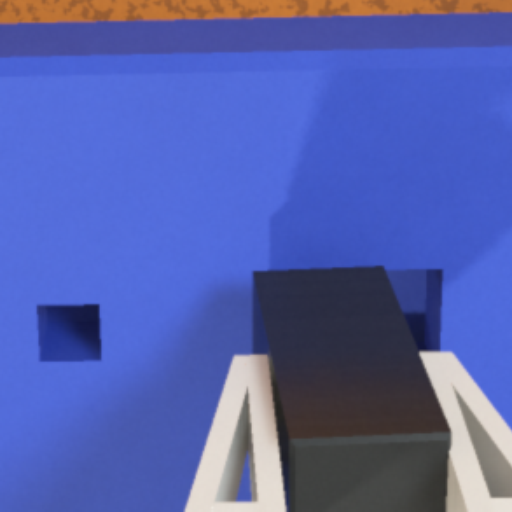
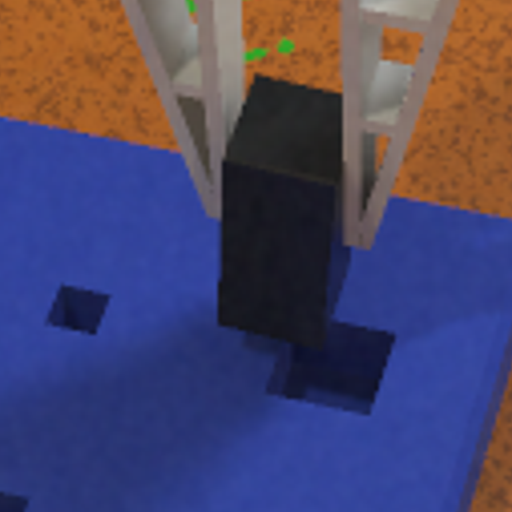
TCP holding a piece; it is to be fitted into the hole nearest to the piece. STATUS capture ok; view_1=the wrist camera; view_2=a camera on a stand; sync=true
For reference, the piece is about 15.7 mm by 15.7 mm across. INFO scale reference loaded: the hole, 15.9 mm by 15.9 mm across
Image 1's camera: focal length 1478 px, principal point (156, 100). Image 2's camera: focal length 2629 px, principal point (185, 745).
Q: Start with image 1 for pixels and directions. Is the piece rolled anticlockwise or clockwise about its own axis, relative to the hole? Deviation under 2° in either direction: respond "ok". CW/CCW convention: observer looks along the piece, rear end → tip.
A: ok

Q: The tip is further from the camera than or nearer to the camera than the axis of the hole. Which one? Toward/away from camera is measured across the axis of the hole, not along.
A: nearer

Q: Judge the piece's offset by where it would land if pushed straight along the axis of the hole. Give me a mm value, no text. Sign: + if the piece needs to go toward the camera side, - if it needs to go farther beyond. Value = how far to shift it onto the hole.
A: -6.0

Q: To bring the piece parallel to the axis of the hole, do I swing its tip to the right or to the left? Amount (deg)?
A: right, 2.2°

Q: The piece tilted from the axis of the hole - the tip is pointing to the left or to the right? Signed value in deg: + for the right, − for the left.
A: -2.2

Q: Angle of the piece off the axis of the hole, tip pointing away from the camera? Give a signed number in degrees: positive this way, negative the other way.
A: -3.1

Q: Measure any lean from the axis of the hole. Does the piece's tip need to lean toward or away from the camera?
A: It needs to lean away from the camera.

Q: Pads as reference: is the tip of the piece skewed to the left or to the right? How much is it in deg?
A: left, 2.9°

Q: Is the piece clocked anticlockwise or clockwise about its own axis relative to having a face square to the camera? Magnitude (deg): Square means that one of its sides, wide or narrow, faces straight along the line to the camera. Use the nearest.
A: clockwise, 15.0°

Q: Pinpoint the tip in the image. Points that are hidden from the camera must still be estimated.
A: (316, 324)

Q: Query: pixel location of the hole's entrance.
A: (377, 327)

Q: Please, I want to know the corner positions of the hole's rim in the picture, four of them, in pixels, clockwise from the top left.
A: (315, 271), (442, 268), (439, 383), (314, 385)

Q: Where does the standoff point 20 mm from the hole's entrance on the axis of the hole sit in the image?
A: (400, 406)

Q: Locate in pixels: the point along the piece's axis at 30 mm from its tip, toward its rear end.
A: (357, 465)

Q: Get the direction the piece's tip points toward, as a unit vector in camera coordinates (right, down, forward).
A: [-0.04, -0.34, 0.94]

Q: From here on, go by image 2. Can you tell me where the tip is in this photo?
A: (283, 297)

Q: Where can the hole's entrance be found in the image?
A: (331, 363)

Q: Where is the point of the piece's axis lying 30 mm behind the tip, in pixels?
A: (292, 162)

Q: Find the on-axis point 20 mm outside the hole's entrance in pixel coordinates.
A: (333, 272)

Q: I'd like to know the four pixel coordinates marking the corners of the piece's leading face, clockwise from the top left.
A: (249, 248), (344, 271), (318, 348), (221, 324)

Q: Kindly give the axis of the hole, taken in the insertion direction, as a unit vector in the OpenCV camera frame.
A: [0.03, 0.51, 0.86]

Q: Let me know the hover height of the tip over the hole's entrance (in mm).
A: 7.3 mm

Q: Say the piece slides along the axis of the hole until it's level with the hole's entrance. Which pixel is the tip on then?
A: (283, 330)

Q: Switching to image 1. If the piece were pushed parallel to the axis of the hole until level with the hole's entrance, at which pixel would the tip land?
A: (311, 298)

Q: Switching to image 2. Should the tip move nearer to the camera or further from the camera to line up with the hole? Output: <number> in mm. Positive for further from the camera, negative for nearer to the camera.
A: -6.1

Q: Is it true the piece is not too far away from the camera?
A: No

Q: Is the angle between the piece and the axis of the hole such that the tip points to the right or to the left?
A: left

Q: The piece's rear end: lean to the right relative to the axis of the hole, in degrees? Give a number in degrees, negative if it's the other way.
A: 2.2

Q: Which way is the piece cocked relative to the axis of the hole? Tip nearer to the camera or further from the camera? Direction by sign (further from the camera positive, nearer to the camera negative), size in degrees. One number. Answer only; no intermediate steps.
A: 3.1

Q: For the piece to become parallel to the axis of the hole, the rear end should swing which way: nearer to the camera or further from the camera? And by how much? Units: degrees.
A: further, 3.1°
